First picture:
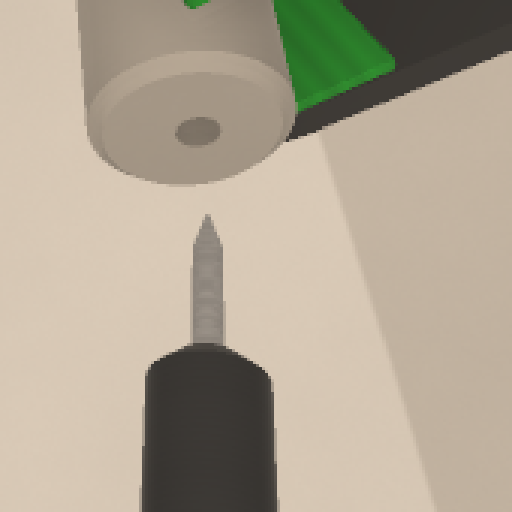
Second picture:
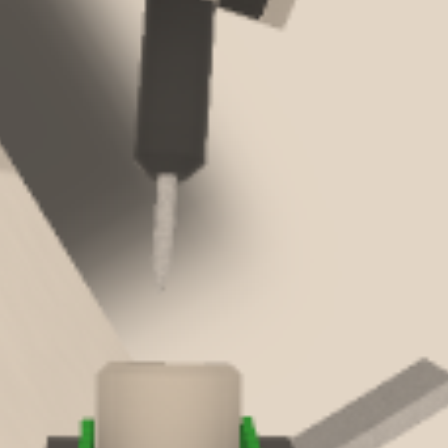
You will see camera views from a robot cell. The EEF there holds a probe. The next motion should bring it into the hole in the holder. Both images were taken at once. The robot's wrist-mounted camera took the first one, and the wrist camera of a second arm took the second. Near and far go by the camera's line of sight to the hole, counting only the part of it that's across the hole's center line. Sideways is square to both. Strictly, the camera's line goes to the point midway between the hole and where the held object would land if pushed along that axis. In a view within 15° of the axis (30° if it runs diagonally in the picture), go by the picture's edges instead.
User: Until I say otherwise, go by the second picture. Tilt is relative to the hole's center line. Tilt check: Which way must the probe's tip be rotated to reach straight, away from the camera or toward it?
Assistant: The tip must be rotated 6° away from the camera.
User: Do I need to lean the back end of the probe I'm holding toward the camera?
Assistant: Yes.
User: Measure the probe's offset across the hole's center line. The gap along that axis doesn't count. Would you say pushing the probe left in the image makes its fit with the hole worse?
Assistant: Yes
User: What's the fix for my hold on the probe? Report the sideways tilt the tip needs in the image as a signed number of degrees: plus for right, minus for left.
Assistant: 3°
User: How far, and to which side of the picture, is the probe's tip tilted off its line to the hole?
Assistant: 3° to the left
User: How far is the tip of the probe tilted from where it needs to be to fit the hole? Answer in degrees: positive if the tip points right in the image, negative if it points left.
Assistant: -3°
